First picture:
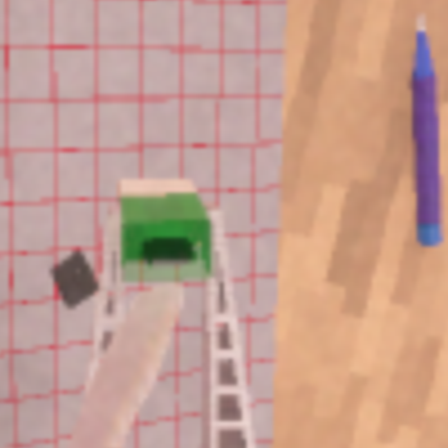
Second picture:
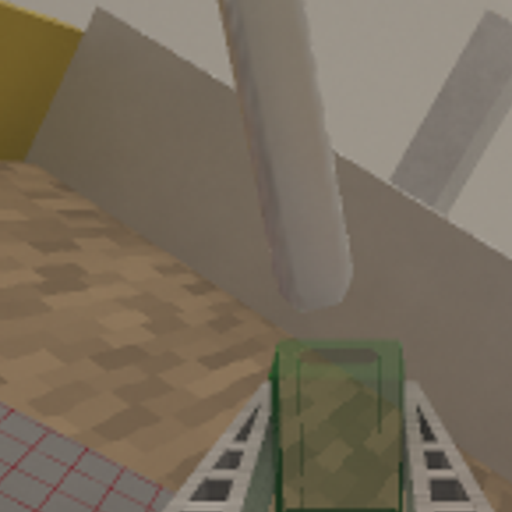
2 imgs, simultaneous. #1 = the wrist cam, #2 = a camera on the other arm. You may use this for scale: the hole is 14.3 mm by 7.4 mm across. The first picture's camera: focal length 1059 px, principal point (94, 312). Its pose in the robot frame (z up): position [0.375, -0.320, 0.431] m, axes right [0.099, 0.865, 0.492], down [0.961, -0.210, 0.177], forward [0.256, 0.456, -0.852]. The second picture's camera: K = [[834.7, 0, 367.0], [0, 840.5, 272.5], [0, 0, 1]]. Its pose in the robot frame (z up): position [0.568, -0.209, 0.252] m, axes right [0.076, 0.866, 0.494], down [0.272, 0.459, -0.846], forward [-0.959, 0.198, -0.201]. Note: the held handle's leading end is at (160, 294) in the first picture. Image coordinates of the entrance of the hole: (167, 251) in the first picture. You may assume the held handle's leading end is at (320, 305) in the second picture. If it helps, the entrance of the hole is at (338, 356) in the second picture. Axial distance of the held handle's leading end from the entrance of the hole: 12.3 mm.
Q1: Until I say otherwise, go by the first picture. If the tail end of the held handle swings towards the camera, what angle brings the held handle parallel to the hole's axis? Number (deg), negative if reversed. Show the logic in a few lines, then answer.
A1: Leading end at (160, 294)
50 mm back along its center line: (133, 355)
If it were straight, that would be at (175, 364)
The difference has a component of 16.6 px towards the camera
At about 4.7 px/mm, that's 16.6 / 4.7 = 3.5 mm
Its tail end leans asin(3.5 / 50) = 4° that way, so its leading end points away from the camera
So: -4

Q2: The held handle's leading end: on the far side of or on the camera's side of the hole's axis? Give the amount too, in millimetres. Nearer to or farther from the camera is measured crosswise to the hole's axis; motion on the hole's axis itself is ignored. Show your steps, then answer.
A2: The first picture: leading end at (160, 294), hole at (167, 251)
The second picture: leading end at (320, 305), hole at (338, 356)
Let g be the gap along the axis, d the offset away from the first picture's camera, and s the offset to the right in the first picture
s ≈ -4.2 mm
In the first picture it looks 9.6 mm out along the axis: 0.25 g + 0.97 d + 0.03 s = 9.6
In the second picture it looks 8.3 mm out along the axis: 0.92 g - 0.4 d + 0.07 s = 8.3
Solving: g = 12.3 mm, d = 6.9 mm
So: Far side, 6.9 mm

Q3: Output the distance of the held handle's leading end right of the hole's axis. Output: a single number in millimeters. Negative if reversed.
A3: -4.2

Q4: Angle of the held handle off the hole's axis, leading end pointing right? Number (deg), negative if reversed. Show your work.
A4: Leading end at (160, 294)
50 mm back along its center line: (133, 355)
If it were straight, that would be at (175, 364)
The difference has a component of 38.6 px left
At about 5.0 px/mm, that's 38.6 / 5.0 = 7.7 mm
Its tail end leans asin(7.7 / 50) = 9° that way, so its leading end points right
So: 9

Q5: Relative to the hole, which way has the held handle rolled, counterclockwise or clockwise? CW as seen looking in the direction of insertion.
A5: Counterclockwise

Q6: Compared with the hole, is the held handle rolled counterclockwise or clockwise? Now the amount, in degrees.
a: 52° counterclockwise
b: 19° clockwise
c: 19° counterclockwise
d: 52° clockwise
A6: c
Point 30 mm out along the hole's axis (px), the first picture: (176, 283)
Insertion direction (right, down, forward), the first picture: [0.00, -0.30, 0.96]
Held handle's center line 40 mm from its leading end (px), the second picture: (271, 52)
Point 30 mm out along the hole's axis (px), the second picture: (336, 187)
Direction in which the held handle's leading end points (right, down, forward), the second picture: [0.17, 0.95, 0.27]
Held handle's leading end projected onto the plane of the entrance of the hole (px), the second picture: (321, 375)
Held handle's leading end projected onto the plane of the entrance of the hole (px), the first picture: (157, 280)

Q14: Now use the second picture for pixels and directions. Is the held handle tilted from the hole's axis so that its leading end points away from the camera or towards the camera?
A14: Towards

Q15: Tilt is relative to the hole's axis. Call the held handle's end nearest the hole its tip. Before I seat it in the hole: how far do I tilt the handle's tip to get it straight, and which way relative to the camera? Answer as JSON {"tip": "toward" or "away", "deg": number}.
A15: {"tip": "away", "deg": 2}
